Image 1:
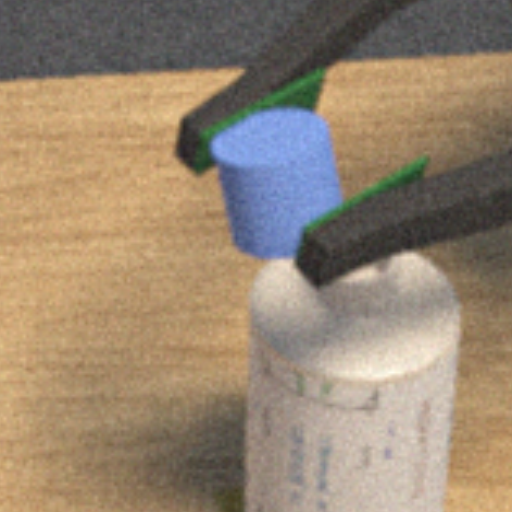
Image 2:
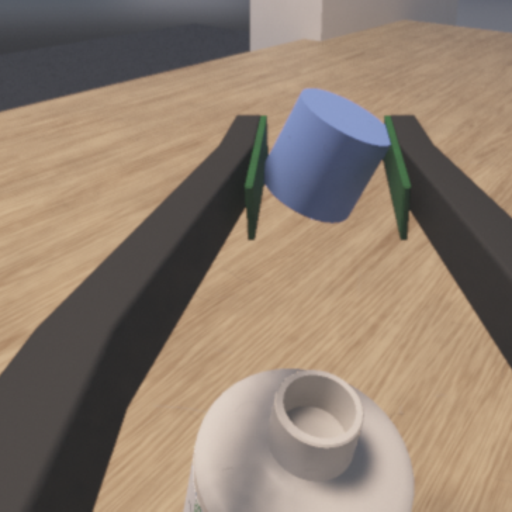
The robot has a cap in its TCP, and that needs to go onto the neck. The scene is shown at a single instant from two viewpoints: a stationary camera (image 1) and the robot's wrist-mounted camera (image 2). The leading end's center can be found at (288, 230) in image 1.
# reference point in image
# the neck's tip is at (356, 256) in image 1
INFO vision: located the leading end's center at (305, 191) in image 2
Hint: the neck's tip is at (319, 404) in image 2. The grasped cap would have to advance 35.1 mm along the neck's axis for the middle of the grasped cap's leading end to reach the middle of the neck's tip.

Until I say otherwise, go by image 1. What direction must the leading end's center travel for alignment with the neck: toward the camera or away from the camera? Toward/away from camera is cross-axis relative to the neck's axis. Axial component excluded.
Away

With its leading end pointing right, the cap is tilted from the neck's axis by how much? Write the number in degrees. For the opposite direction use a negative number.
12

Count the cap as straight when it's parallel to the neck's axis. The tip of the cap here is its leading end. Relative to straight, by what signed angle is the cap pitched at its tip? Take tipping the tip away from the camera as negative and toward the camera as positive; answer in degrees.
+10°

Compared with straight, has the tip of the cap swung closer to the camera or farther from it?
closer

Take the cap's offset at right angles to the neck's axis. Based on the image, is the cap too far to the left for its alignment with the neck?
Yes
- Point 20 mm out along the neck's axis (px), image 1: (359, 194)
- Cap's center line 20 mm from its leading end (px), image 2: (339, 129)
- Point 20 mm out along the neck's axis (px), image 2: (337, 338)
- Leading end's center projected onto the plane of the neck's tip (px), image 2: (282, 296)
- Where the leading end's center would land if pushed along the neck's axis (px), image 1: (285, 342)

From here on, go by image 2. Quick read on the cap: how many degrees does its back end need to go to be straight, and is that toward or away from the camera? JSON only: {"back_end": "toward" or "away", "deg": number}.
{"back_end": "toward", "deg": 3}

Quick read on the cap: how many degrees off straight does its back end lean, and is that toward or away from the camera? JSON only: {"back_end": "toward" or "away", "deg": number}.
{"back_end": "away", "deg": 3}
